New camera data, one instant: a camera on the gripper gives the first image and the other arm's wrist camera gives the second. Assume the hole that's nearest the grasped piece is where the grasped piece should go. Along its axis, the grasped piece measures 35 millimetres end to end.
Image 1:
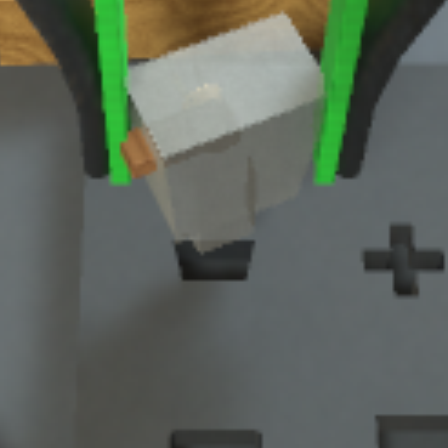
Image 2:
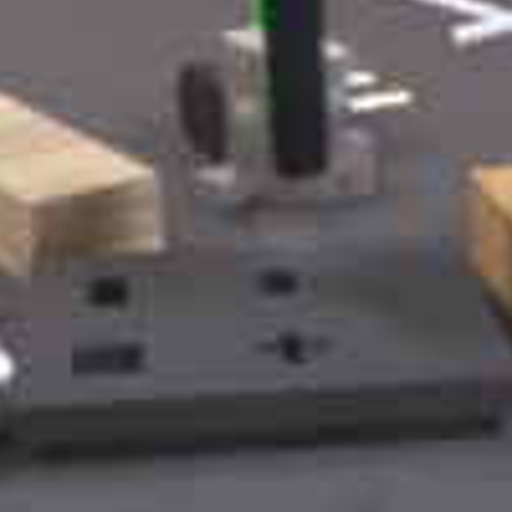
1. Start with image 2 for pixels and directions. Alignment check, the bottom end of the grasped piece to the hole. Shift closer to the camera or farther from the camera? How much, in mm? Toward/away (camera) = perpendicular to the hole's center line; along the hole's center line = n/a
0.6 mm farther

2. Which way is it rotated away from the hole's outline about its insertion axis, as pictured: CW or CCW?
CCW

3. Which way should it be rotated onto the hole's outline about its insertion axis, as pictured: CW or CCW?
CW

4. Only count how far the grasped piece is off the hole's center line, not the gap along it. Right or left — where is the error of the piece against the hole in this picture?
Right

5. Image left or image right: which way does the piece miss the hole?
Image right
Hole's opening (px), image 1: (214, 260)
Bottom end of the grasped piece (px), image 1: (219, 229)
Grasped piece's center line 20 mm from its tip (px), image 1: (223, 151)
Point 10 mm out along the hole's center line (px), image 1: (215, 227)
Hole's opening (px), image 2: (276, 282)
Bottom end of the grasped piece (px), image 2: (283, 246)
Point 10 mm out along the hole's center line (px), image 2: (274, 227)
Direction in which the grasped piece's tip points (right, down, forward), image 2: [-0.01, 0.95, 0.31]
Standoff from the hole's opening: 6.8 mm
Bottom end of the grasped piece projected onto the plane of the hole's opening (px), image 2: (284, 283)
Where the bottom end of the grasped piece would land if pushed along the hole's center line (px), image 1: (218, 252)

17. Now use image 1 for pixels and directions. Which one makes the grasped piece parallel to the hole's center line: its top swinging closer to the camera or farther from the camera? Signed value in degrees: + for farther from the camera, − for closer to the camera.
-2.0

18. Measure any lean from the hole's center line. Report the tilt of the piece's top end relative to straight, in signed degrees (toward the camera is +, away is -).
-2.0°
